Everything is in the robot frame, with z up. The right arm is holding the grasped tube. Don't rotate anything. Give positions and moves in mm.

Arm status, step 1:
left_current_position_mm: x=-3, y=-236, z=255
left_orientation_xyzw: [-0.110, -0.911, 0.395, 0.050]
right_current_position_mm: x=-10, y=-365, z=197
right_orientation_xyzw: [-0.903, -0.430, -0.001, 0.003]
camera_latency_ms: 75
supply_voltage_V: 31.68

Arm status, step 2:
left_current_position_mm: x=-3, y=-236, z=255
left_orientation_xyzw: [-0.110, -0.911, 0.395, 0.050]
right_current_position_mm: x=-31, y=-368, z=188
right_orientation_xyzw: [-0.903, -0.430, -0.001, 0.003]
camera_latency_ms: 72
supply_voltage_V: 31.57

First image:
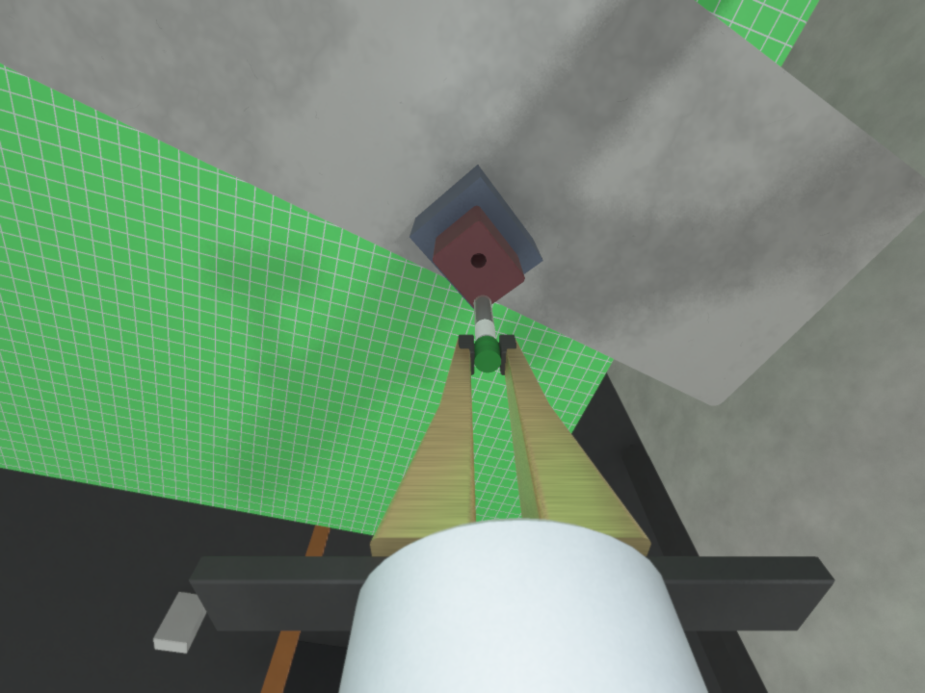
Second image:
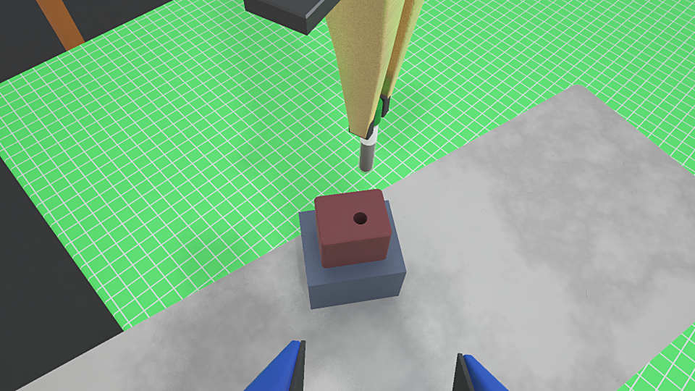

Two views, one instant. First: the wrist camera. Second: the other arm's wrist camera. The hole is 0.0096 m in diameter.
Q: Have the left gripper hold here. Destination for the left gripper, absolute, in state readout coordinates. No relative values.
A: x=-3, y=-236, z=255
